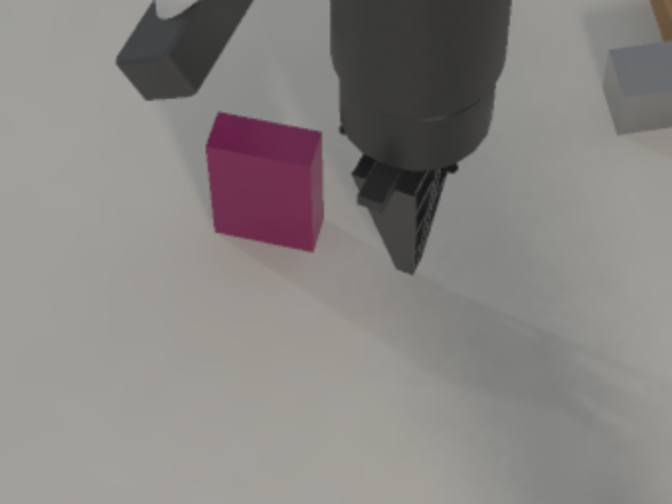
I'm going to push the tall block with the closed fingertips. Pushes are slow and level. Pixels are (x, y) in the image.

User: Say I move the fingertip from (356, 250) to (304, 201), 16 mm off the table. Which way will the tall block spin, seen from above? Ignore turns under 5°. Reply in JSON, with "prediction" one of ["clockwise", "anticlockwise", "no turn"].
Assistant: {"prediction": "anticlockwise"}
